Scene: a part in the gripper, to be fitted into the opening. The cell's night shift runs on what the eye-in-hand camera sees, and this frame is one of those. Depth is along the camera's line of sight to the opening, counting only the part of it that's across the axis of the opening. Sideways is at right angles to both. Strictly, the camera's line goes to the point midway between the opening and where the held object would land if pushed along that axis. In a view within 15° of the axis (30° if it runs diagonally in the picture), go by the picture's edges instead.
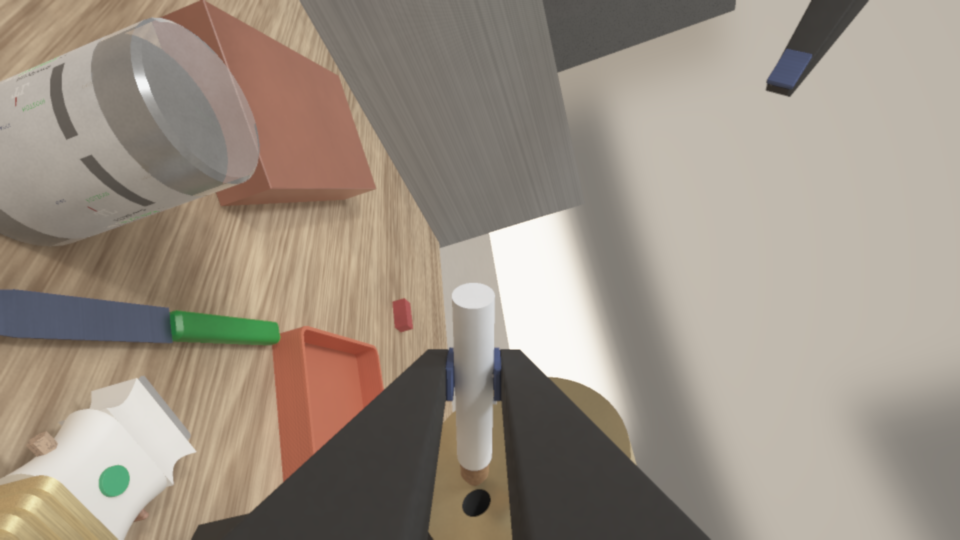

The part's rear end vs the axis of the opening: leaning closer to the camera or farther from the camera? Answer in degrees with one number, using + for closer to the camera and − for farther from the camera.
9
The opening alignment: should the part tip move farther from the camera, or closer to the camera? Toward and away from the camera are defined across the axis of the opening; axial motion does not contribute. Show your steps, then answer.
Tip at (474, 478), opening at (476, 502)
Gap along the axis ≈ 2.2 mm
Pushed straight in, it lands at (477, 482)
Its miss has a component of 16.3 px farther from the camera
Scale that way ≈ 2.79 px/mm
Offset = 16.3 / 2.79 = 5.8 mm
Answer: Closer
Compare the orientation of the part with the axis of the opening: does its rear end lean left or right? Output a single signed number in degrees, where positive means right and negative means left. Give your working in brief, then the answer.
Tip at (474, 478)
50 mm back along its center line: (473, 346)
If it were straight, that would be at (408, 352)
The difference has a component of 58.6 px right
At about 4.08 px/mm, that's 58.6 / 4.08 = 14.4 mm
Its rear end leans asin(14.4 / 50) = 17° that way, so its tip points left
Answer: 17
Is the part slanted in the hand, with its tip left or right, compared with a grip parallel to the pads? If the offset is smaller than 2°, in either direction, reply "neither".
neither
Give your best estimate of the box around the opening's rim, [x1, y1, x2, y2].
[462, 489, 490, 517]
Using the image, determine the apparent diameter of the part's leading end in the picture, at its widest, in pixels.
17 px
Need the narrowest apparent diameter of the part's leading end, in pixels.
15 px
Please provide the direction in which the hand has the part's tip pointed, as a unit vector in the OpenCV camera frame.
[0.00, 0.86, 0.51]
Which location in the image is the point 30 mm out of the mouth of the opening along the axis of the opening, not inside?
(438, 432)
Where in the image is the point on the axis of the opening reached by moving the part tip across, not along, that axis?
(473, 498)
